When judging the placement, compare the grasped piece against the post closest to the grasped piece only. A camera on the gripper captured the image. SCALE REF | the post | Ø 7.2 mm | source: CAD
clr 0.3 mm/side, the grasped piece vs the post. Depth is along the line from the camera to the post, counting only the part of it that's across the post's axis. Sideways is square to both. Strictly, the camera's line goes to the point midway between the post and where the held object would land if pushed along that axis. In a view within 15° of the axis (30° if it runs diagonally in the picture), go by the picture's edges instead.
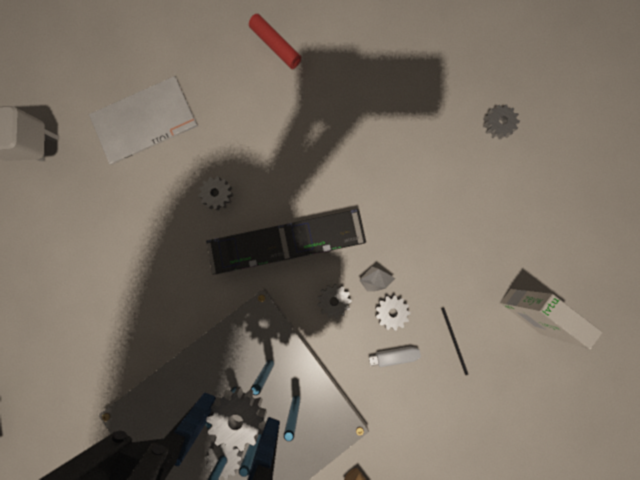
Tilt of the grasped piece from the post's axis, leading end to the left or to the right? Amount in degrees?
Left, 3 deg

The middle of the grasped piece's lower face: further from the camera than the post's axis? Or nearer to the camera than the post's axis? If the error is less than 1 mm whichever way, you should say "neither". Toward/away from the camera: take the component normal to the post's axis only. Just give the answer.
Nearer

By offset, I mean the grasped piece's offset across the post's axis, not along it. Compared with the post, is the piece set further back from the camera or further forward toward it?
Further forward

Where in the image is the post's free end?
(255, 390)

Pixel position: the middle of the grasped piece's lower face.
(239, 413)

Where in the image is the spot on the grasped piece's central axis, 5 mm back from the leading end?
(236, 419)

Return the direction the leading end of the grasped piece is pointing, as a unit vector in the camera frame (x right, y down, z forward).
[0.00, 0.00, 1.00]

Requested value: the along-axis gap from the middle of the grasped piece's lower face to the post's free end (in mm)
39.6 mm

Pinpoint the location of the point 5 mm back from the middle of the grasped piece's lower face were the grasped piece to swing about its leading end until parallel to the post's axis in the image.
(236, 418)

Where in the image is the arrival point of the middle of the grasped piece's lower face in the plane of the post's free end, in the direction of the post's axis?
(255, 386)

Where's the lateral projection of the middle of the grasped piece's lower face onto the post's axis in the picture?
(239, 418)

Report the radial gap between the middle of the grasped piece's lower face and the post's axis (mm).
2.4 mm
